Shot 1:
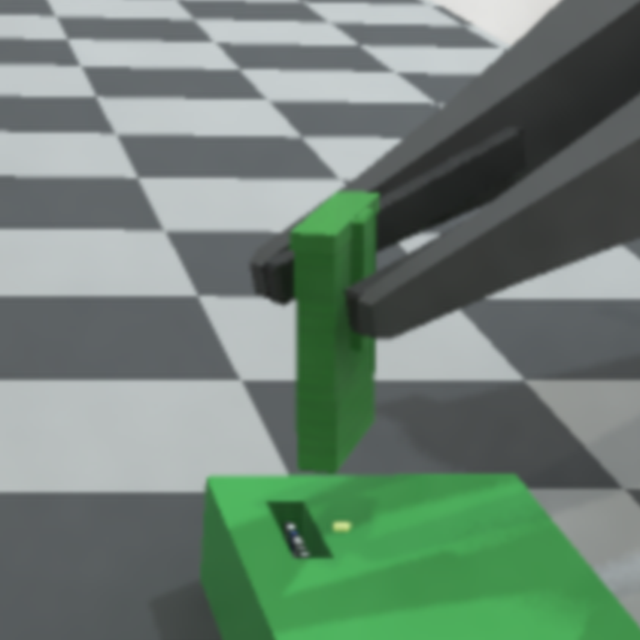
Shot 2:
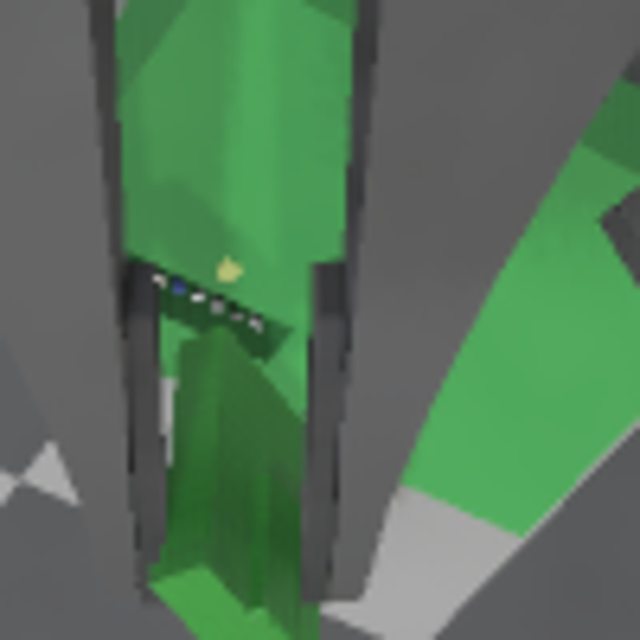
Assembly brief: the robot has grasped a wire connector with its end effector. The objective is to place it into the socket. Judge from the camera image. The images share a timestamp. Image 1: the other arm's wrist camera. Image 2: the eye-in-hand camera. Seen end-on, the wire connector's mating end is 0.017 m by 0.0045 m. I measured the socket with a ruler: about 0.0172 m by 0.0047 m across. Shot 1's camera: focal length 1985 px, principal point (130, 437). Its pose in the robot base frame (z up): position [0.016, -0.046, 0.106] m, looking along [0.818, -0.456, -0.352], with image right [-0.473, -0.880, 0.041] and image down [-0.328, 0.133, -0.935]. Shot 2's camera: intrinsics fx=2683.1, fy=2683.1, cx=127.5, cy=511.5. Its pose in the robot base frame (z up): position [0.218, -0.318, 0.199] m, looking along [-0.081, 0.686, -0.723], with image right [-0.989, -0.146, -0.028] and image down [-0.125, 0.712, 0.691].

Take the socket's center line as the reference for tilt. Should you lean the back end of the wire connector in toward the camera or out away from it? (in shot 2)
toward
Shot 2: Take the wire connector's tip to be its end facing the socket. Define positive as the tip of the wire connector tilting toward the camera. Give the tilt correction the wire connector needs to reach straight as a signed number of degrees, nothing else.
-4
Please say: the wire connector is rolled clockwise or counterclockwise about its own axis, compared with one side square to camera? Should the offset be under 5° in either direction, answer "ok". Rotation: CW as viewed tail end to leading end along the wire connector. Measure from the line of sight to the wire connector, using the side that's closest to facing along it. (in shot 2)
Counterclockwise
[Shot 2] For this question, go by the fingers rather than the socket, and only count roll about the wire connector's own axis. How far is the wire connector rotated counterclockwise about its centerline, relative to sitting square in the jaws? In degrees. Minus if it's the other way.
+31
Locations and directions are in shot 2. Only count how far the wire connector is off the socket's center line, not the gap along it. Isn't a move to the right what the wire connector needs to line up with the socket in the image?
No
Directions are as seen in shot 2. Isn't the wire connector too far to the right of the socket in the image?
Yes
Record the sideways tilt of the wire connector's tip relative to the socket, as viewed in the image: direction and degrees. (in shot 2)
Right, 3°
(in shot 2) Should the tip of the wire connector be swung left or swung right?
It should be swung left.
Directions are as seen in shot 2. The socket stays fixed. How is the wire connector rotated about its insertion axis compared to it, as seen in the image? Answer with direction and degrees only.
clockwise 28 degrees
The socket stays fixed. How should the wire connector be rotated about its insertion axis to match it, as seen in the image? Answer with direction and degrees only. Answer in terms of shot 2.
counterclockwise 28 degrees
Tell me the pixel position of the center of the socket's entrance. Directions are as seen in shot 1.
(298, 528)
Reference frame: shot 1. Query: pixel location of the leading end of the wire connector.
(337, 446)
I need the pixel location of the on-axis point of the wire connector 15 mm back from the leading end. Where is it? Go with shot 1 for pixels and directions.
(336, 321)
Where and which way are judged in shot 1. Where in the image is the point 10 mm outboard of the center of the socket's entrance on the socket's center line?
(304, 450)
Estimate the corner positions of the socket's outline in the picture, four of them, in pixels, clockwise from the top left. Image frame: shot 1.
(265, 501), (303, 500), (334, 558), (293, 558)
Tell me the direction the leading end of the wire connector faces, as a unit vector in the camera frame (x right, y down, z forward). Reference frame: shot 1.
[0.04, 0.93, 0.36]
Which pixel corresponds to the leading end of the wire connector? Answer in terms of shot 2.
(253, 394)
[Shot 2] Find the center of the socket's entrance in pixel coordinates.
(198, 308)
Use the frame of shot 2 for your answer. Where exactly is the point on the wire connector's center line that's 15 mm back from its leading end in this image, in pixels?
(245, 524)
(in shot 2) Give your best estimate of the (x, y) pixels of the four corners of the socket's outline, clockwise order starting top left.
(127, 251), (294, 329), (266, 364), (100, 287)
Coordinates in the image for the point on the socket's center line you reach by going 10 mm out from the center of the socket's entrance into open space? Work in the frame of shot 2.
(197, 382)
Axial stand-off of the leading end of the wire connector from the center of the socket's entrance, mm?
12.0 mm
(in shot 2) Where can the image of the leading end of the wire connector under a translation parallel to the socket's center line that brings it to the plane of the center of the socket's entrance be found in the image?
(252, 305)
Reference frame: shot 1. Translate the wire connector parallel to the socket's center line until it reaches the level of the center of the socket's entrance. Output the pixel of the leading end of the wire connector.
(329, 541)
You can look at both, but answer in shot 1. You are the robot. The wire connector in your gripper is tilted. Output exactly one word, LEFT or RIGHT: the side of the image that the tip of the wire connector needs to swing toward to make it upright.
LEFT
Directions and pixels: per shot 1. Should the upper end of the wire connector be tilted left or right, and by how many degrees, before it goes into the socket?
Right, 5 degrees
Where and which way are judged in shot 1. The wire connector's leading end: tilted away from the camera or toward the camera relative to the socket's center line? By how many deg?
1° away
